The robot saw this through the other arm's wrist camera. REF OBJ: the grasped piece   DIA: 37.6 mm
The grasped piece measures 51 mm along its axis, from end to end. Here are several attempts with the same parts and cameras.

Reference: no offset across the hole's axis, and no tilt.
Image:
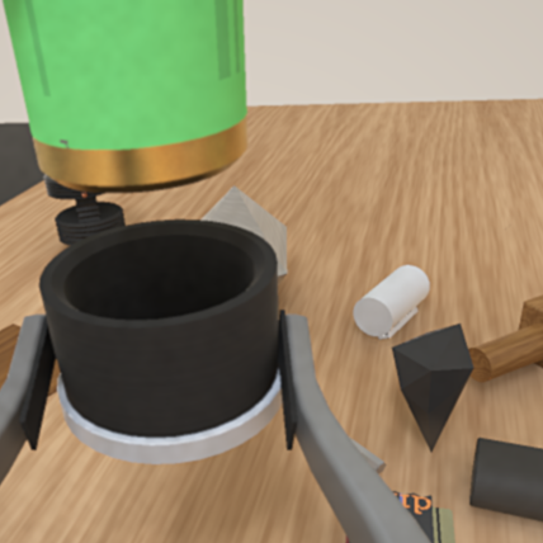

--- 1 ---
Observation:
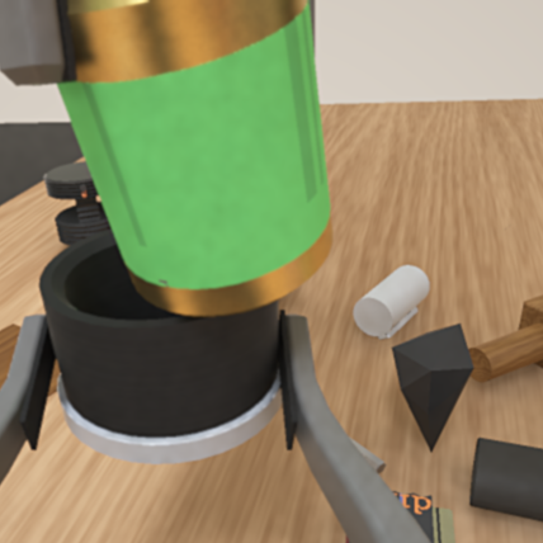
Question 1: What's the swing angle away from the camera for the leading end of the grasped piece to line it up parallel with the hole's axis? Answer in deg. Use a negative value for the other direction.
-8.6
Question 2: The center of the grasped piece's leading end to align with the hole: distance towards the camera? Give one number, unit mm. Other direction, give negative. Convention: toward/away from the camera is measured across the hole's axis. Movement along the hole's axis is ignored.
-9
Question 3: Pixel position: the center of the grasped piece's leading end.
(231, 256)
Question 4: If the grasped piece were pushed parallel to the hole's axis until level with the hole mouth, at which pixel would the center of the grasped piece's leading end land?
(232, 278)
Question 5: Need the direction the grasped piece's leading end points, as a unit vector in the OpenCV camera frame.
[0.22, 0.72, 0.66]
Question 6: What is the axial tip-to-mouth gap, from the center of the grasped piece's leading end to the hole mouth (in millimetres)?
5 mm

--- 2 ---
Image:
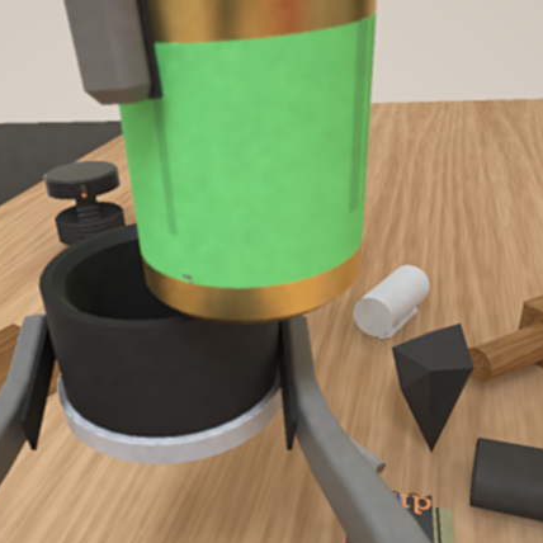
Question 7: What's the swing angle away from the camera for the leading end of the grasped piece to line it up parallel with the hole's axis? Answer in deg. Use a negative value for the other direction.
-0.7
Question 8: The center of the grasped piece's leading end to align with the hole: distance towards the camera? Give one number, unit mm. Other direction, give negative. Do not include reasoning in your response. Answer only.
-15
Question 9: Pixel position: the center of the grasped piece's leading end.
(251, 273)
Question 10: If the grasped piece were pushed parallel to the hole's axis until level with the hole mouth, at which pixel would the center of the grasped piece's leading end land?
(252, 292)
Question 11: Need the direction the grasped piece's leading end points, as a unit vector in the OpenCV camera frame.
[0.08, 0.83, 0.56]
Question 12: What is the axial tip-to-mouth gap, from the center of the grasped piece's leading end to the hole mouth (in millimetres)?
4 mm

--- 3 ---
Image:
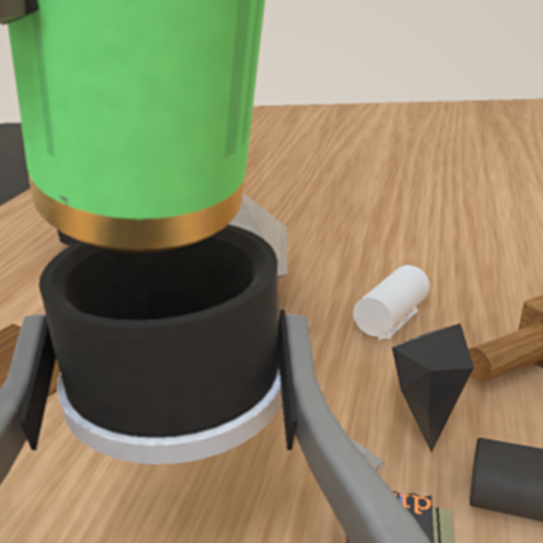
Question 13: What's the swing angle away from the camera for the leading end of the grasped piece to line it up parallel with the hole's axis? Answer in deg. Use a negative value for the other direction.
-10.2
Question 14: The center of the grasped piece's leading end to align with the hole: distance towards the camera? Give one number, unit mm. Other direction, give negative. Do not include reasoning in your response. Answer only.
-3
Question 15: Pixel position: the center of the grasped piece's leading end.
(139, 200)
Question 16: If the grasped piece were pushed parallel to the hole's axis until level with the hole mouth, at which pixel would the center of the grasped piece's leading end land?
(148, 273)
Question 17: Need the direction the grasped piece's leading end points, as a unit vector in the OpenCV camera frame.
[-0.07, 0.74, 0.67]
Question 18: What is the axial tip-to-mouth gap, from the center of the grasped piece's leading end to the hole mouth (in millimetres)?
15 mm

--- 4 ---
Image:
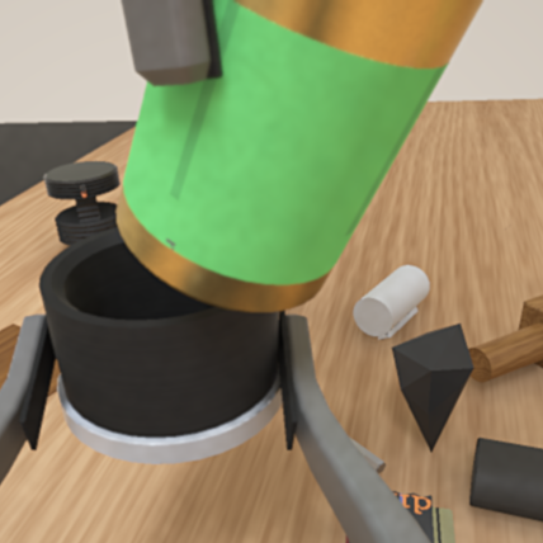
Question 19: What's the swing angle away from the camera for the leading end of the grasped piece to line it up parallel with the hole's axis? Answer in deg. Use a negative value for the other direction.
-12.6
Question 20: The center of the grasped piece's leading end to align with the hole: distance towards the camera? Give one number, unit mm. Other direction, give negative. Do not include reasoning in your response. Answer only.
-15
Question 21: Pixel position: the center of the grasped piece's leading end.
(221, 244)
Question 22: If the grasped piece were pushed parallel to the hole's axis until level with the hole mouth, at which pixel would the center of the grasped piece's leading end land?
(224, 293)
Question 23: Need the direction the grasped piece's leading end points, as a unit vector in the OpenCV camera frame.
[-0.30, 0.69, 0.66]
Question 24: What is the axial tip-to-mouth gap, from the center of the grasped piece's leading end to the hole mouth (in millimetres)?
10 mm

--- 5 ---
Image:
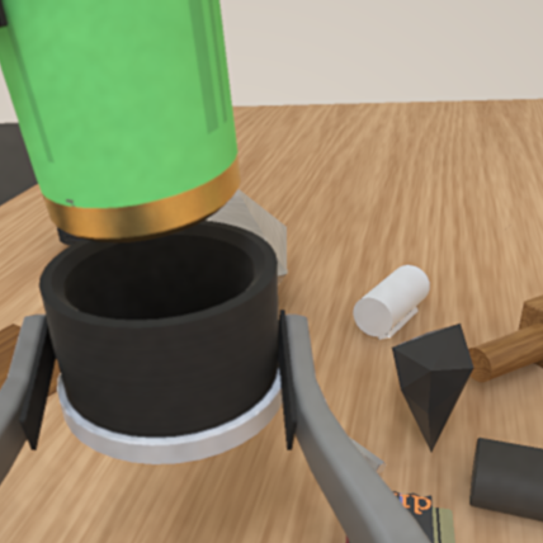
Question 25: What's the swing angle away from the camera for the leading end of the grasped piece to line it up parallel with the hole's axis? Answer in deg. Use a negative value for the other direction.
-3.3
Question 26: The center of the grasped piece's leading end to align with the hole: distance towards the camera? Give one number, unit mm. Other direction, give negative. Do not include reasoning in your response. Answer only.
+4
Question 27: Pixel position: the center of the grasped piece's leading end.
(146, 200)
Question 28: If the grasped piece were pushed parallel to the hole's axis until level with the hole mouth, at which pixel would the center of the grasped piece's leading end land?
(154, 257)
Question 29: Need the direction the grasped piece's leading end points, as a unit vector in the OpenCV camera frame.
[0.14, 0.79, 0.60]
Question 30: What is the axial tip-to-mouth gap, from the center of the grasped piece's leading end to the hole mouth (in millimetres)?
12 mm

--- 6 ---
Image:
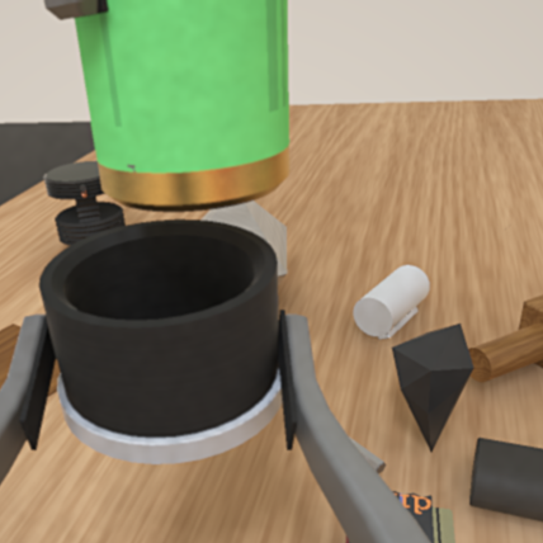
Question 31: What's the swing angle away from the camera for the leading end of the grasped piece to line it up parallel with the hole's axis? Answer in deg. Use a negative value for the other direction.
+4.2
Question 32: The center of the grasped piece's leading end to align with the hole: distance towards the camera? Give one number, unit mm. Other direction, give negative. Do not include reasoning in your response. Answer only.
+9
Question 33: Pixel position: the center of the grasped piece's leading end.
(196, 186)
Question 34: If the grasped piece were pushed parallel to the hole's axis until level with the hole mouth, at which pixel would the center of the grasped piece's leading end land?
(200, 242)
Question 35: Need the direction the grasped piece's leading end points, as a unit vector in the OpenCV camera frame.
[0.08, 0.87, 0.48]
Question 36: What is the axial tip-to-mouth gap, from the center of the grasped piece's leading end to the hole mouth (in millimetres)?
12 mm

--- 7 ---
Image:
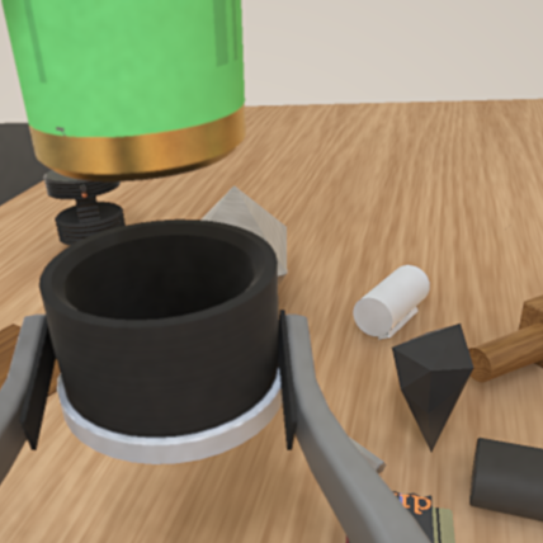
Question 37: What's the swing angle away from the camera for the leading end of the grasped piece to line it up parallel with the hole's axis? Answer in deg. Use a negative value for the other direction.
0.0
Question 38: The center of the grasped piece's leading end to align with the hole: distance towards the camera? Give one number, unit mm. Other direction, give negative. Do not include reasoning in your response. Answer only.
0
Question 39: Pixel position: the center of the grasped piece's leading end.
(143, 150)
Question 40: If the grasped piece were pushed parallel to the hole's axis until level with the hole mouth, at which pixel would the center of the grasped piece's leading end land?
(157, 264)
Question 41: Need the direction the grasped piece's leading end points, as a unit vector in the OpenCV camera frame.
[0.07, 0.83, 0.55]
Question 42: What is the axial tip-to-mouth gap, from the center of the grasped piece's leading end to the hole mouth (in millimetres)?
23 mm
